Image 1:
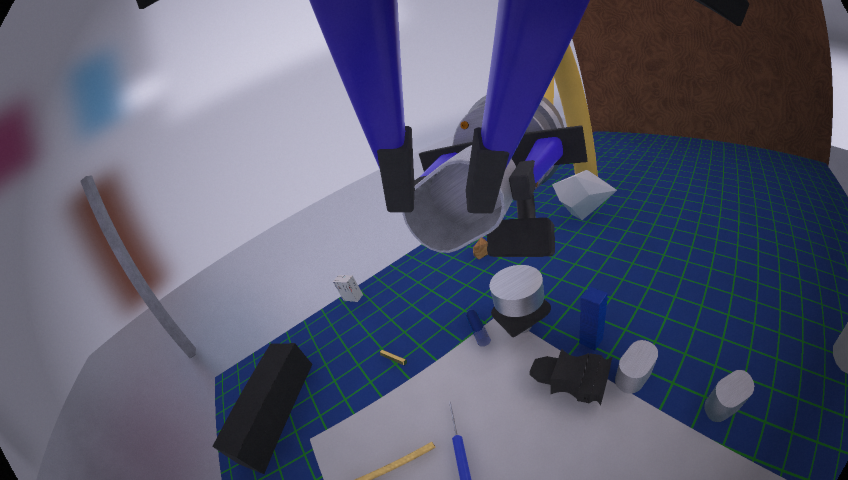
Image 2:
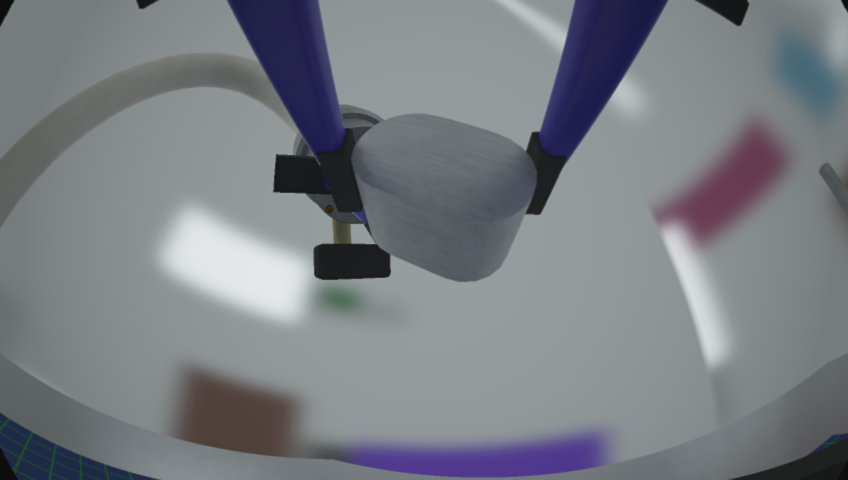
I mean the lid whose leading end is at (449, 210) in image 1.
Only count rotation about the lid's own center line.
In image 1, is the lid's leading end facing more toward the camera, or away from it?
Toward
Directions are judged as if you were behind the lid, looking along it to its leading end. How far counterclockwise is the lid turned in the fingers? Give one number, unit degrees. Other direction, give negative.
-25
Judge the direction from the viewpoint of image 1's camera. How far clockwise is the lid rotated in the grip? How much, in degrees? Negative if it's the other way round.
-25
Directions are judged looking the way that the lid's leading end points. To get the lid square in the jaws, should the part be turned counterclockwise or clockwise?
Counterclockwise
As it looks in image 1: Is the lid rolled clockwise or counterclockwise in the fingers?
Counterclockwise
